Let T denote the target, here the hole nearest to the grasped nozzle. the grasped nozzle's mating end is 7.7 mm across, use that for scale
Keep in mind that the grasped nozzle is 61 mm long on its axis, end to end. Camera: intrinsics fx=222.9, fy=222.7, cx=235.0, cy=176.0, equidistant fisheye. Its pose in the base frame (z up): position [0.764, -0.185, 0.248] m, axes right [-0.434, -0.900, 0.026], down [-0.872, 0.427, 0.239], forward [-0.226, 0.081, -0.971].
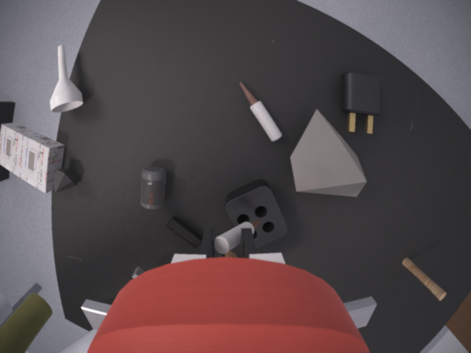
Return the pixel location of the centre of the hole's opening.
(260, 211)

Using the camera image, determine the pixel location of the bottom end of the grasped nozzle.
(260, 221)

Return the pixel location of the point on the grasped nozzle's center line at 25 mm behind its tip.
(246, 229)

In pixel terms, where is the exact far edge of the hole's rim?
(262, 217)

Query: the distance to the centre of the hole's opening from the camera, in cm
19.6 cm

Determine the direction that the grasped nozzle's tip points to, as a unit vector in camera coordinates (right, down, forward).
[0.49, -0.08, 0.87]

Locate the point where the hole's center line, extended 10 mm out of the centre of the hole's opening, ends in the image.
(262, 216)

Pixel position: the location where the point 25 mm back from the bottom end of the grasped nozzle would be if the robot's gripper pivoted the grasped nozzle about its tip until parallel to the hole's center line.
(264, 235)

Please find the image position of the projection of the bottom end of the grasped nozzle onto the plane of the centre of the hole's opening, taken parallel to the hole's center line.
(258, 215)

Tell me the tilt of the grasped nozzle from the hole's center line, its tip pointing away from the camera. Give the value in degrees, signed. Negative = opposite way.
19

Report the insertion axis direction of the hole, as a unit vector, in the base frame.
[0.00, 0.00, -1.00]

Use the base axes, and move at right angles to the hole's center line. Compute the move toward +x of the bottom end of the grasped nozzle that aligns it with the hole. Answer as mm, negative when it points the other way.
2.0

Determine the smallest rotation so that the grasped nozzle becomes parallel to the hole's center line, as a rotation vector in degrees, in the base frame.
[24, -21, 0]

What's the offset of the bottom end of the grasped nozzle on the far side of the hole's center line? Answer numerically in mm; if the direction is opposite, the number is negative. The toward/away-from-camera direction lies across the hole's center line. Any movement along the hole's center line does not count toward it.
2.4

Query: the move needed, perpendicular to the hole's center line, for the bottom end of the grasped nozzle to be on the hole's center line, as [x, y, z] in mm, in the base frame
[2.0, -3.4, 0.0]

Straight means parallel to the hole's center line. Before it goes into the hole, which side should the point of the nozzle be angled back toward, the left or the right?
It should be angled back toward the left.

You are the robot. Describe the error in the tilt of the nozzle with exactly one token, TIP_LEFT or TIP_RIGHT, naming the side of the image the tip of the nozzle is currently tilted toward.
TIP_RIGHT
